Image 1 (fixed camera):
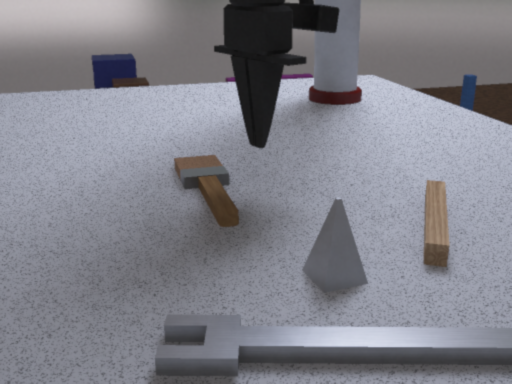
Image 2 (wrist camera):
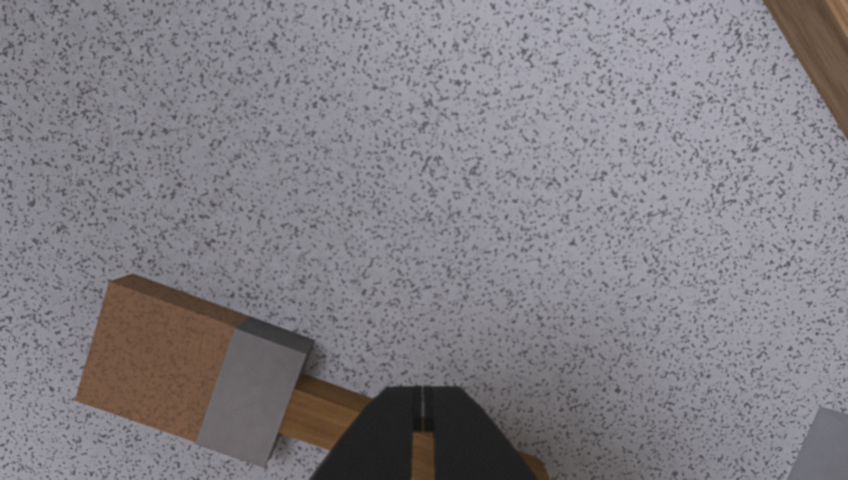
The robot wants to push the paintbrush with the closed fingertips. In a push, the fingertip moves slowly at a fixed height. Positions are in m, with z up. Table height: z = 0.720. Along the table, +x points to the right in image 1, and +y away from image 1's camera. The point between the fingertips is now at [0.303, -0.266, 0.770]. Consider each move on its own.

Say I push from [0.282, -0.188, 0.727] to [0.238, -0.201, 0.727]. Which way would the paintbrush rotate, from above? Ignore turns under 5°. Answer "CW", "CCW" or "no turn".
CCW

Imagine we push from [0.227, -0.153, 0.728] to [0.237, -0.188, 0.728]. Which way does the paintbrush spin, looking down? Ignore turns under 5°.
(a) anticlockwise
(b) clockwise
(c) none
c
